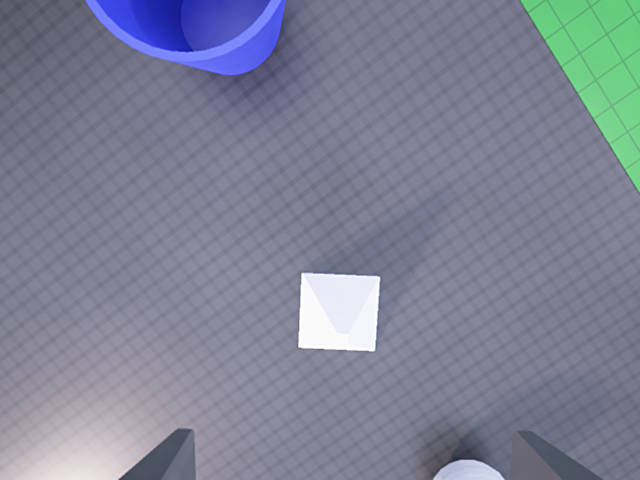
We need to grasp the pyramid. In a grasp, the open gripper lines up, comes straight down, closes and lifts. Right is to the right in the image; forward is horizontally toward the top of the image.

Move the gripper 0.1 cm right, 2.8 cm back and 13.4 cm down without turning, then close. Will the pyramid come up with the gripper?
No.
